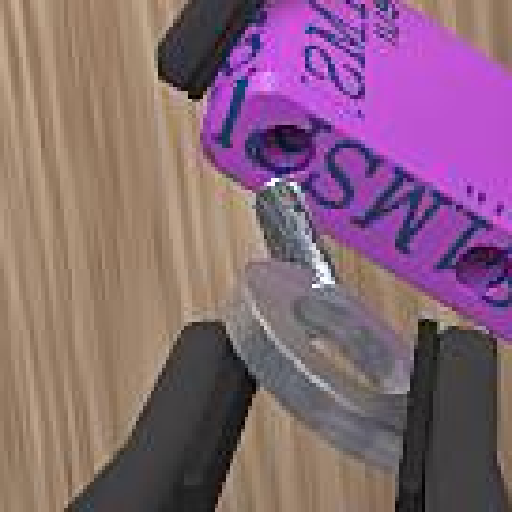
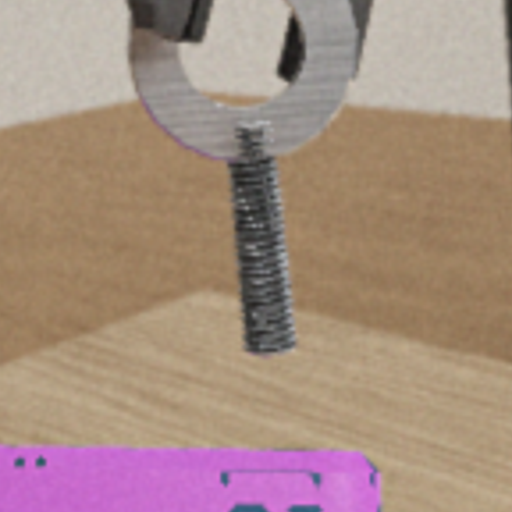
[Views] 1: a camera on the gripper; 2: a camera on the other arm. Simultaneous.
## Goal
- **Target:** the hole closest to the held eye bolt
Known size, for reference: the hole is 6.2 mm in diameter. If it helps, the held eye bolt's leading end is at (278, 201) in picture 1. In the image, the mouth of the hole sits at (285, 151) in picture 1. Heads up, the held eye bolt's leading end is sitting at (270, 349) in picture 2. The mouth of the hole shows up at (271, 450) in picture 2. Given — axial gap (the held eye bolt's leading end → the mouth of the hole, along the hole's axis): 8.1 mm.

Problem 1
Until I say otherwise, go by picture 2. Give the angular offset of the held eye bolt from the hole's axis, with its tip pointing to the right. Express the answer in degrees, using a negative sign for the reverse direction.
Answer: 3.7
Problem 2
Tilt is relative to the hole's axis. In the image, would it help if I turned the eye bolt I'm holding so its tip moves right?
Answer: No
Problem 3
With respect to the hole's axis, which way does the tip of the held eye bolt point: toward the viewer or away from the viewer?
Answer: Away
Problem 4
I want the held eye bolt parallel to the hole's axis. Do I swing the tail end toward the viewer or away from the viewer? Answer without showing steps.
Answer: Away
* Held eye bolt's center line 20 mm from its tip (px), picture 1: (321, 312)
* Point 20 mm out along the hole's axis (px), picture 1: (269, 291)
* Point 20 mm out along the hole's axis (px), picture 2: (263, 211)
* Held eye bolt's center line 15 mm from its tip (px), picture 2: (253, 177)
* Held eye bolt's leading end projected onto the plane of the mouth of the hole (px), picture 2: (273, 450)
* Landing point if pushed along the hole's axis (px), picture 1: (284, 149)
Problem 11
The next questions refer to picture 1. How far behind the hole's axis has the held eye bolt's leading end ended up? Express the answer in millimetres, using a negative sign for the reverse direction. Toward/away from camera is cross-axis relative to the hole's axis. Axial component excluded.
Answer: -0.2
